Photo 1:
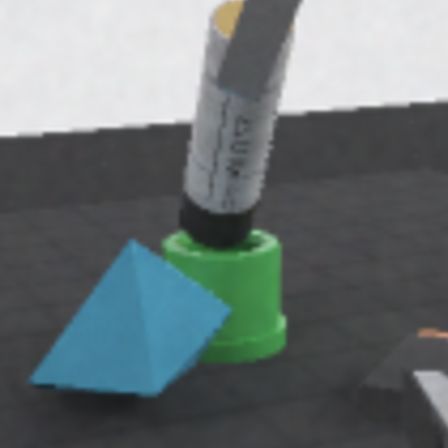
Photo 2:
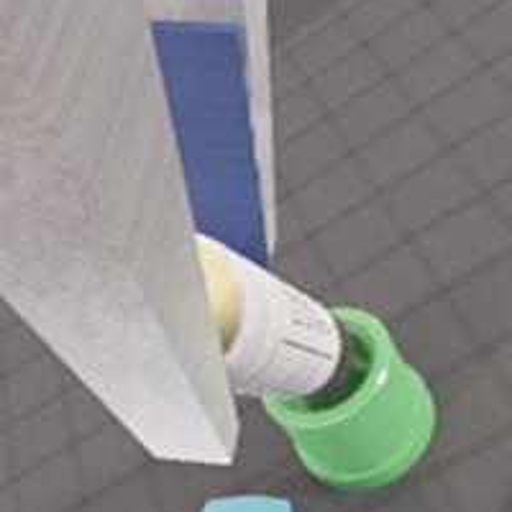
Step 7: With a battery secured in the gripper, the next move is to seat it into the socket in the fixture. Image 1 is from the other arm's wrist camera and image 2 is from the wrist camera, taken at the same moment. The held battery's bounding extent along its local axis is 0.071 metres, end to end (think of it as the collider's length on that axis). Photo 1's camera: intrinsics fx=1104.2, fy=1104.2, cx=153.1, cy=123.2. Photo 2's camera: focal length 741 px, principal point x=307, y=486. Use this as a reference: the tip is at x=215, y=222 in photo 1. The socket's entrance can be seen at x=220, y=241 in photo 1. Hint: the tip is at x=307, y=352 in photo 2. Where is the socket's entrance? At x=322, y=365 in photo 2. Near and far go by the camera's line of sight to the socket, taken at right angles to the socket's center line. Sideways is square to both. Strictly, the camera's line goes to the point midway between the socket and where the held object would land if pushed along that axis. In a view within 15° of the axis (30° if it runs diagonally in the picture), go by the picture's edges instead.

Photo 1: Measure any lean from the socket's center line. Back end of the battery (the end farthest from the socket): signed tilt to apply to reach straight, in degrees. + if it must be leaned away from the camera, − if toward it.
32°
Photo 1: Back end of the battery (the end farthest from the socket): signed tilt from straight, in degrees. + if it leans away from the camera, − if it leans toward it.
-32°
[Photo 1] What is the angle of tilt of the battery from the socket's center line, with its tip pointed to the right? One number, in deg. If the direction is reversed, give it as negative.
-8
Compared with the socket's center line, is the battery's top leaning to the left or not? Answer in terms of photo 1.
no
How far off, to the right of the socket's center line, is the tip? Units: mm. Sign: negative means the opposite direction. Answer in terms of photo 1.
-1.3
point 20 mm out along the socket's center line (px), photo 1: x=219, y=172
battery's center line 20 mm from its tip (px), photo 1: x=225, y=171
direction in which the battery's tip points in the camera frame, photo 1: [-0.09, 0.76, 0.65]
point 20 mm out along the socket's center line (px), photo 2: x=284, y=312
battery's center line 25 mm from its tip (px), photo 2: x=274, y=342
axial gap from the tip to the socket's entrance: 5.5 mm
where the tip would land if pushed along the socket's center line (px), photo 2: x=317, y=366
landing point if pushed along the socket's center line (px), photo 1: x=215, y=241
